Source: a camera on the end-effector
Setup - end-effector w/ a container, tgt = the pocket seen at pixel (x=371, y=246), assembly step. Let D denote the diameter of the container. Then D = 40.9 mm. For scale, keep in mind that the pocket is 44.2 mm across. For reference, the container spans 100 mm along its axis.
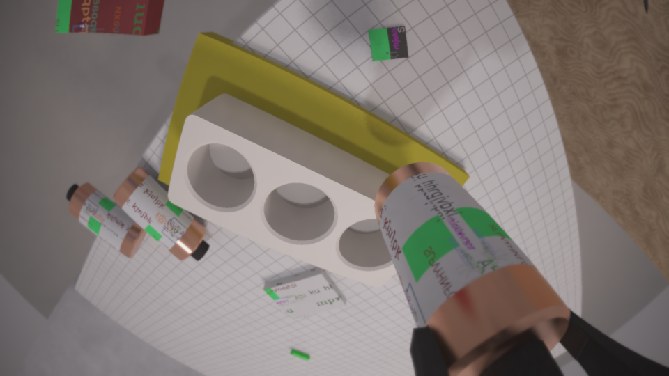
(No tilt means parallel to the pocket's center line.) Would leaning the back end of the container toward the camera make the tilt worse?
Yes
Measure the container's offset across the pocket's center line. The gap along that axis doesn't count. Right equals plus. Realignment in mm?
-29.4 mm
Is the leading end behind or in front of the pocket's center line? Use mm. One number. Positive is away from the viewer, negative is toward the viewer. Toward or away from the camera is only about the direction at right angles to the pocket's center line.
-49.3
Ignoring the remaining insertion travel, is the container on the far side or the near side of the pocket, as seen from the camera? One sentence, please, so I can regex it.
It is on the near side.
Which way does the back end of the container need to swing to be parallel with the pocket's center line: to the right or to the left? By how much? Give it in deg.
6.2° left
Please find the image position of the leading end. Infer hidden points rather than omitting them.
(415, 200)
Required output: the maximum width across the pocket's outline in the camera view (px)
66
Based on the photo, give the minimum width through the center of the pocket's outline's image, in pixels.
48
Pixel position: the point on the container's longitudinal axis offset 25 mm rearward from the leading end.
(434, 230)
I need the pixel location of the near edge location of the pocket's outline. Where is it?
(364, 221)
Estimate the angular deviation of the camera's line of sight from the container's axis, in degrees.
36.0
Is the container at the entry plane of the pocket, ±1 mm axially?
No
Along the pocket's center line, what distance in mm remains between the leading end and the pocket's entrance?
28.1 mm
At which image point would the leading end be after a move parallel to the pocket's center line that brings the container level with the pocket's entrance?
(403, 172)
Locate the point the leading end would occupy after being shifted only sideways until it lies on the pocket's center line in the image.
(376, 278)
